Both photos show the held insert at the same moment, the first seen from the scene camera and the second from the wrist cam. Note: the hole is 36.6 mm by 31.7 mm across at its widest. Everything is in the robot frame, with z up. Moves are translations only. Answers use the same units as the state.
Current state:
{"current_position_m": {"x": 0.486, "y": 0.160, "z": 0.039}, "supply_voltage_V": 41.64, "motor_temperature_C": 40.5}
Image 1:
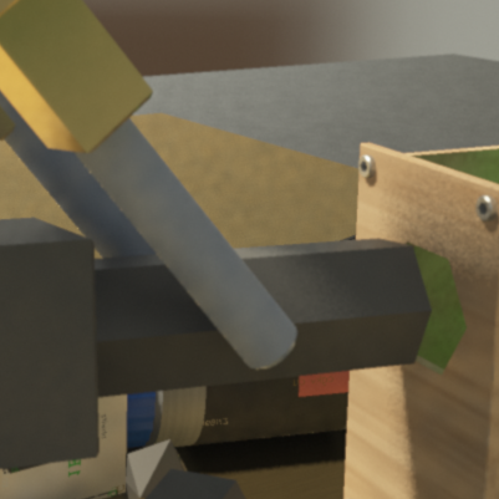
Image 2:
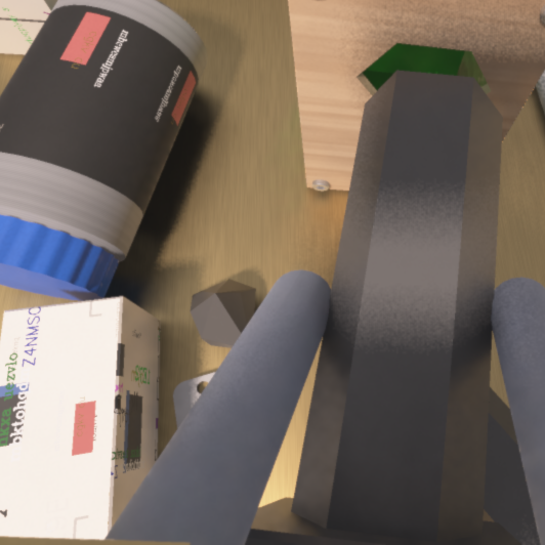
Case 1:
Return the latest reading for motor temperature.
40.5 C
